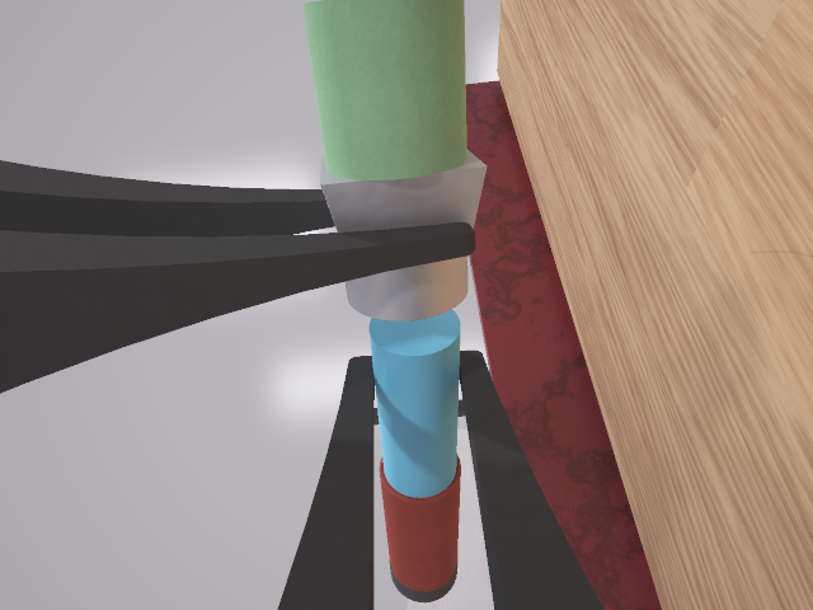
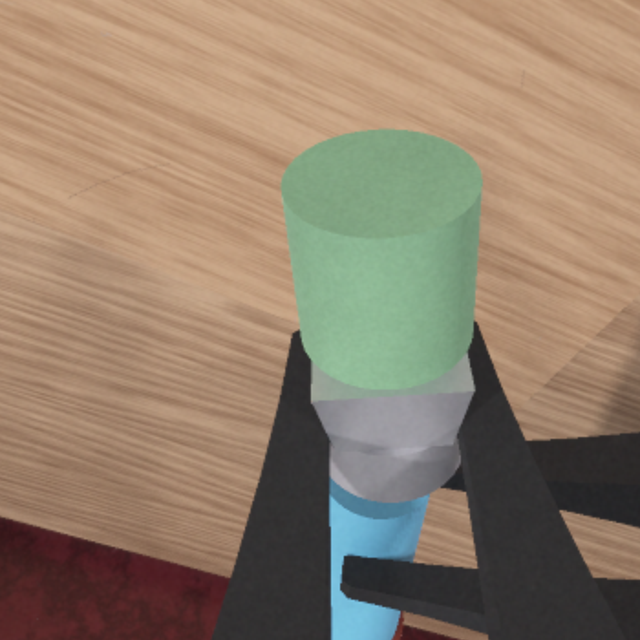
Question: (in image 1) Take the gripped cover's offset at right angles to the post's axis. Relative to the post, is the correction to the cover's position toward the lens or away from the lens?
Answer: Away from the lens
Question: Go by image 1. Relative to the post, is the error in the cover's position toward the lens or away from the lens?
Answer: Toward the lens
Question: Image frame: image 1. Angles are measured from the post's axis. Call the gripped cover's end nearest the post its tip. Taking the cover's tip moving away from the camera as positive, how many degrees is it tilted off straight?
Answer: -8°
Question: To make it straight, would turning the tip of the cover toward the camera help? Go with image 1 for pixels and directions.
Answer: No
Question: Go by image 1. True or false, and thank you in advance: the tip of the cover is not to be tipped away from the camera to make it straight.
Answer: False
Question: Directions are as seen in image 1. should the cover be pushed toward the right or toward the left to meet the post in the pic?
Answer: toward the right
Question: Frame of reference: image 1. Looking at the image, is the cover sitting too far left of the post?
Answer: Yes
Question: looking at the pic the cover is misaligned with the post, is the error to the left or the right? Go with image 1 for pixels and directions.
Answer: to the left
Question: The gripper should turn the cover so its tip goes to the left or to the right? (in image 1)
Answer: So the tip goes to the left.
